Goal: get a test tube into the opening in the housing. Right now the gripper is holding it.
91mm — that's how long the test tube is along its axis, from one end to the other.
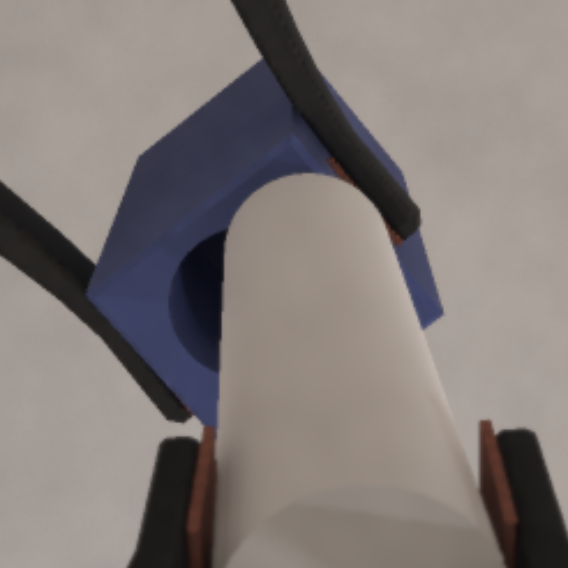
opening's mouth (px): (251, 304)
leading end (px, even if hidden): (307, 250)
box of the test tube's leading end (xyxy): [233, 179, 380, 320]
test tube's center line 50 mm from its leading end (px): (329, 399)
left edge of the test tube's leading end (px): (233, 250)
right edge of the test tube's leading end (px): (380, 251)
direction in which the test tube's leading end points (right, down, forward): [-0.05, -0.21, 0.98]
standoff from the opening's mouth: 3.1 mm
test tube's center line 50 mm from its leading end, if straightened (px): (314, 413)
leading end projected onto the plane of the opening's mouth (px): (306, 243)
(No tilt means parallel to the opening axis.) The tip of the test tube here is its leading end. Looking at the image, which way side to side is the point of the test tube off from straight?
Left
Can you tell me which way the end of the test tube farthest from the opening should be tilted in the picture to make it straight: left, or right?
Left
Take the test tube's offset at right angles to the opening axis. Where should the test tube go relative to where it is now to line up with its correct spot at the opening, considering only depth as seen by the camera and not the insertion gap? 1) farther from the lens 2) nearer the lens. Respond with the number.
1
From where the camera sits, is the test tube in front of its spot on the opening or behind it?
in front
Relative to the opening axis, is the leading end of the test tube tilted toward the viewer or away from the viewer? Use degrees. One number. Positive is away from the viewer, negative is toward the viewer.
1.8
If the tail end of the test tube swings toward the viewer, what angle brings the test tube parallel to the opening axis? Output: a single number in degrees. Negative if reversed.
-1.8
